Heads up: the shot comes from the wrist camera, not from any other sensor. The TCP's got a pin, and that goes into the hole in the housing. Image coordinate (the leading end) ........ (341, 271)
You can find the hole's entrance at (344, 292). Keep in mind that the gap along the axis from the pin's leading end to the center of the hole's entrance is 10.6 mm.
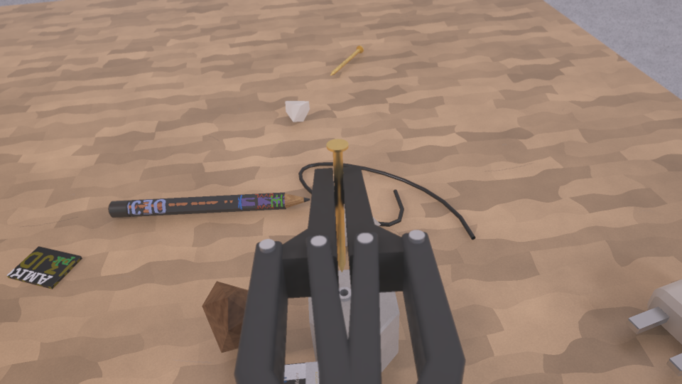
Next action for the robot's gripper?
Swing the pin's upper end 3° toward the viewer, pivoting on its leading end. Move the pin 3 mm toward the viewer. Then guide it straight in.

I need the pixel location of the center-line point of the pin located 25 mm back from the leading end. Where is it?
(340, 226)

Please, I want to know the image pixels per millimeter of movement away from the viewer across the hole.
1.8

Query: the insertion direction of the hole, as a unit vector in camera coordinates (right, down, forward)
[0.06, 0.77, 0.64]

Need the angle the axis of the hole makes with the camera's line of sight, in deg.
40

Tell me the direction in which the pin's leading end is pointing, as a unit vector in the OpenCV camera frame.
[0.03, 0.80, 0.59]

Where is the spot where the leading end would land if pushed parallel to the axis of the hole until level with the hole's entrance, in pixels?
(343, 288)

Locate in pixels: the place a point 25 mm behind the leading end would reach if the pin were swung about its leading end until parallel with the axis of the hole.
(338, 229)

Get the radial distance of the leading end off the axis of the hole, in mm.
3
